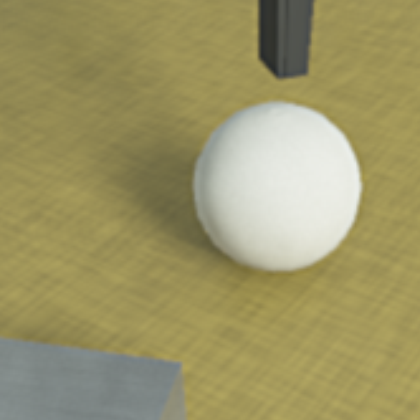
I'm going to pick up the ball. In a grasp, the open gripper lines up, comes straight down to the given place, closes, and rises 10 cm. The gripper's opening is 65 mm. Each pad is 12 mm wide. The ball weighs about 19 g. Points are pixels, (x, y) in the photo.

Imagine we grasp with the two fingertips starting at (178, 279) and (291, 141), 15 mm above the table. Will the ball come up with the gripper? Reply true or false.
true
